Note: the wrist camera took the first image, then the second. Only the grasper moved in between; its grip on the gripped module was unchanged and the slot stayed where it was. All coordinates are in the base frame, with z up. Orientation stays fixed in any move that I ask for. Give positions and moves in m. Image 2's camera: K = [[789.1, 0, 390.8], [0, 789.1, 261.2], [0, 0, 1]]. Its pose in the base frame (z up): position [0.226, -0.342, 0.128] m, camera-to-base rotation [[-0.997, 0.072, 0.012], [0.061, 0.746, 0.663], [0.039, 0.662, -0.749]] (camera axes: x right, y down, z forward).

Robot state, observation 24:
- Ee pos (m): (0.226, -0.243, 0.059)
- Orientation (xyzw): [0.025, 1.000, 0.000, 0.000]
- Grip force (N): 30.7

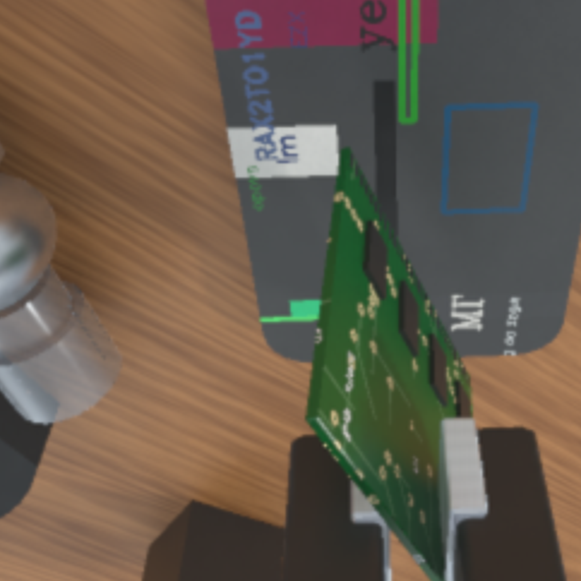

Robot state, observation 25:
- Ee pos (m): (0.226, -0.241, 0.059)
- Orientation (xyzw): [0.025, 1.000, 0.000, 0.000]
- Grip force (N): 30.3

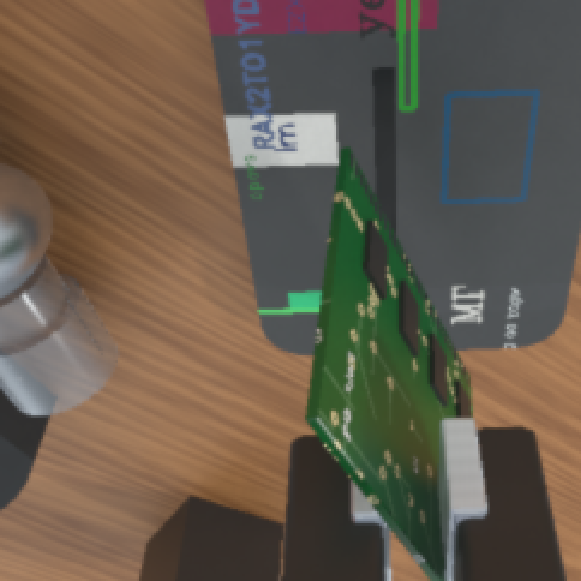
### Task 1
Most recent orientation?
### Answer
[0.025, 1.000, 0.000, 0.000]
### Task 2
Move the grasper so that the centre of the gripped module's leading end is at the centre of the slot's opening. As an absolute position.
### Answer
(0.230, -0.246, 0.046)
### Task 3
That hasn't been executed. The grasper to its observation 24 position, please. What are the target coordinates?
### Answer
(0.226, -0.243, 0.059)
